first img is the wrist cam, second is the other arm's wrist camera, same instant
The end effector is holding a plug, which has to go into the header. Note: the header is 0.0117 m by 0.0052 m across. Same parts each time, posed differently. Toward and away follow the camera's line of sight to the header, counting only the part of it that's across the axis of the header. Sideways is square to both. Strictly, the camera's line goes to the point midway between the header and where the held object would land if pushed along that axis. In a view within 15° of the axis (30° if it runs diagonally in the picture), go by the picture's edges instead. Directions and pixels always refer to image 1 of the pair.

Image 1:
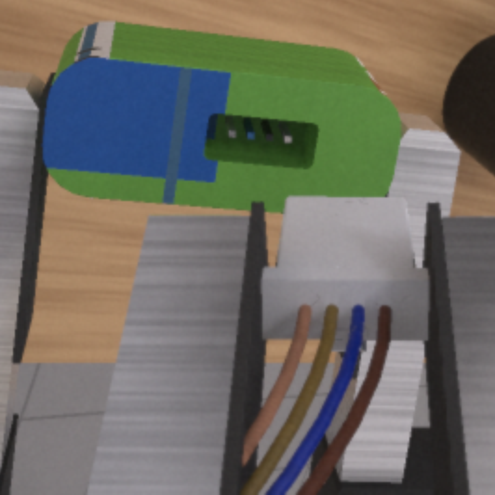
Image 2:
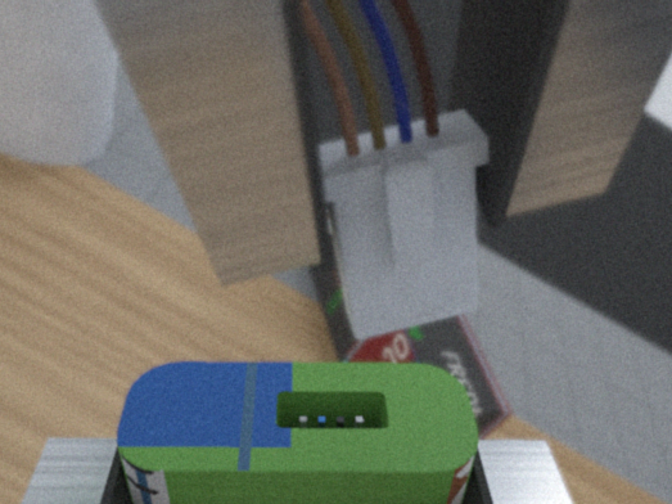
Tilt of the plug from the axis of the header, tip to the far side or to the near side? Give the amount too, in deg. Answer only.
4.2° to the far side

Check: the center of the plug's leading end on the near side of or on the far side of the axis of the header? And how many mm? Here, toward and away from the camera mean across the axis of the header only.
4 mm to the far side
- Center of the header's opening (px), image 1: [261, 141]
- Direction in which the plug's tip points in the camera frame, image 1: [0.01, -0.24, 0.97]
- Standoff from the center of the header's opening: 15 mm

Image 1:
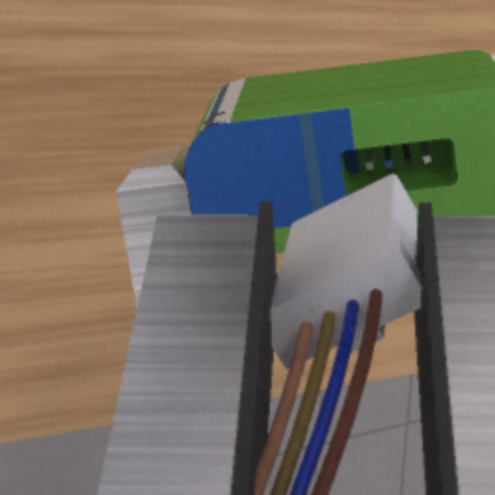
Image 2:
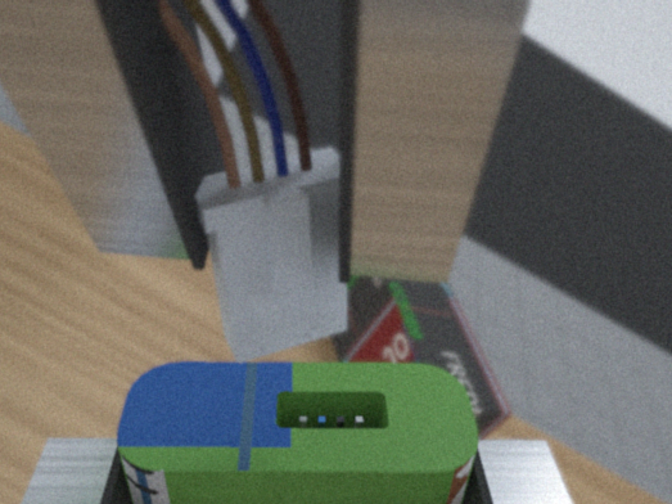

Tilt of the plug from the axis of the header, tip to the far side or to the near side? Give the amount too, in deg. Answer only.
0.2° to the near side

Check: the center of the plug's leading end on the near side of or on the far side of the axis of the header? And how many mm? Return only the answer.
0 mm
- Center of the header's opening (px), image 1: [399, 168]
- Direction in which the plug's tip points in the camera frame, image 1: [0.07, -0.25, 0.97]
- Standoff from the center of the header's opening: 11 mm

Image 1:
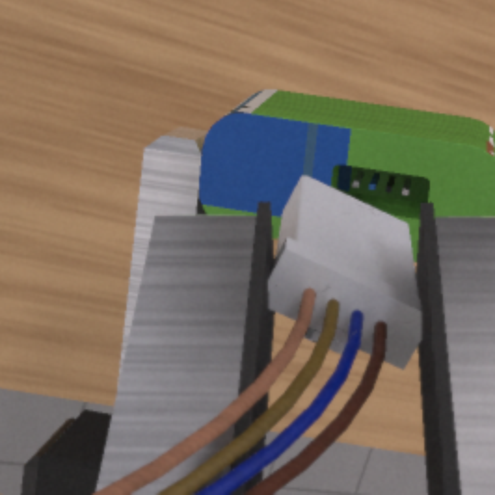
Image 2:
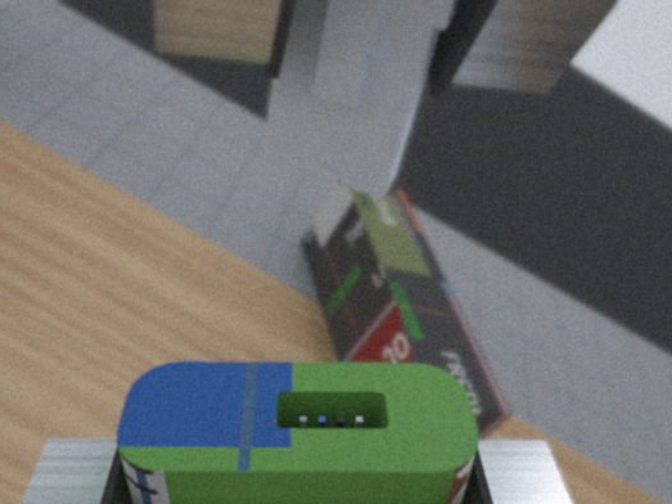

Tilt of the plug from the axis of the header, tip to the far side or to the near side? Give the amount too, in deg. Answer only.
3.3° to the near side

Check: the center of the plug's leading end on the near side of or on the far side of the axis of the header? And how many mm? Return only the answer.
4 mm to the near side
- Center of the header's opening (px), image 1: [379, 191]
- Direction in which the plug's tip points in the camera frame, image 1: [0.01, -0.24, 0.97]
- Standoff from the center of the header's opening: 26 mm

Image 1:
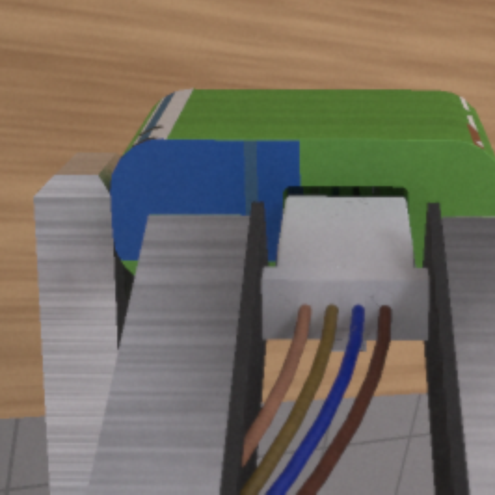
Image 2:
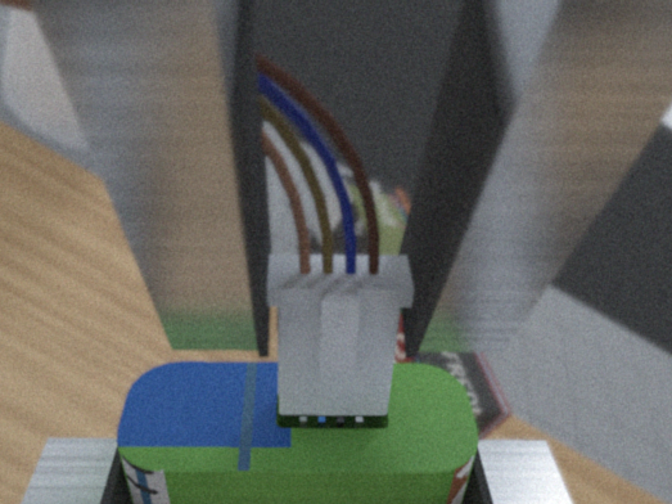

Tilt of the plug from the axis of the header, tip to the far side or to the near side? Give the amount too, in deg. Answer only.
0.0°

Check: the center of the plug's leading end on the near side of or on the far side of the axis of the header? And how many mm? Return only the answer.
0 mm
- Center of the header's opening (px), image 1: [345, 212]
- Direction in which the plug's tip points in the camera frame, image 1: [0.01, -0.24, 0.97]
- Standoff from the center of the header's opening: 1 mm

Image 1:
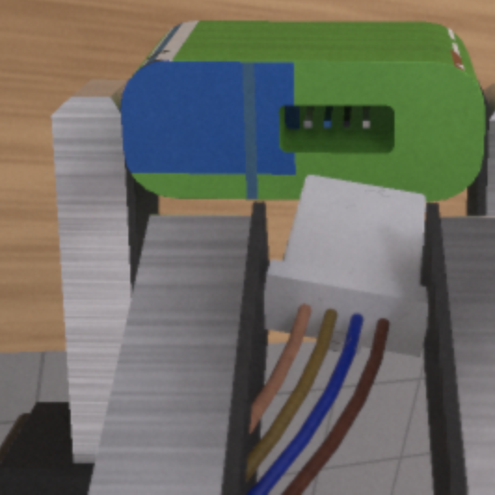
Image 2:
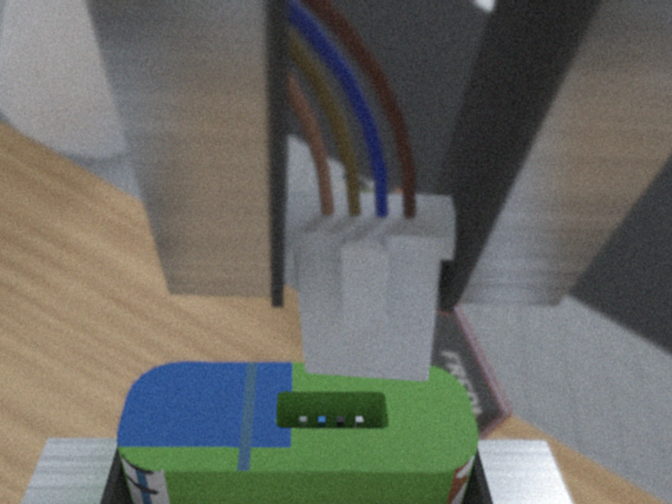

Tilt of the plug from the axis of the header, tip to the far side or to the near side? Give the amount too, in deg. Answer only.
5.5° to the near side

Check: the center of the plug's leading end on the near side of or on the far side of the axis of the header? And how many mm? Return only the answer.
3 mm to the far side
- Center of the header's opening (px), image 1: [336, 129]
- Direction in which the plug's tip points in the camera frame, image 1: [0.11, -0.36, 0.93]
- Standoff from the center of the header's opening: 10 mm

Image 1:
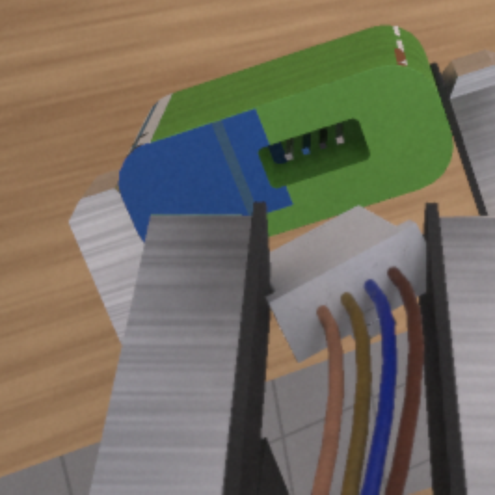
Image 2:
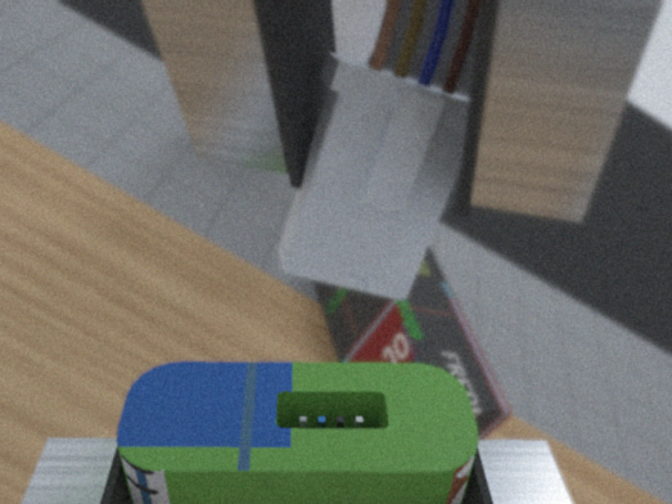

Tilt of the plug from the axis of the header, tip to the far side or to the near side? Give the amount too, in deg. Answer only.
19.2° to the far side

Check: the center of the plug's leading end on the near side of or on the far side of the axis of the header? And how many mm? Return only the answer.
2 mm to the far side
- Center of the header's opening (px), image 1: [314, 153]
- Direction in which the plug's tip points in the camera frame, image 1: [-0.20, 0.03, 0.98]
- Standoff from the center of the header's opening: 19 mm
